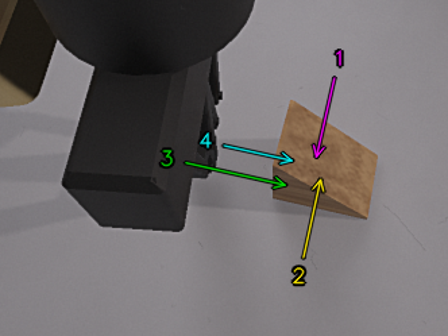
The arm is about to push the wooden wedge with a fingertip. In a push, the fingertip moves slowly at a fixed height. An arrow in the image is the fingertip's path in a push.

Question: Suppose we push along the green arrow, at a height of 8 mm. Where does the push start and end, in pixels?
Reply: From [185, 162] to [285, 185]

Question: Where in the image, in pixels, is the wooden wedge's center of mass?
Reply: [314, 163]

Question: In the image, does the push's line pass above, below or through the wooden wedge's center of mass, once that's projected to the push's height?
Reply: Below it

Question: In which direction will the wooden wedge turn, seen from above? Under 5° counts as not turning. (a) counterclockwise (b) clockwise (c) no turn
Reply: a
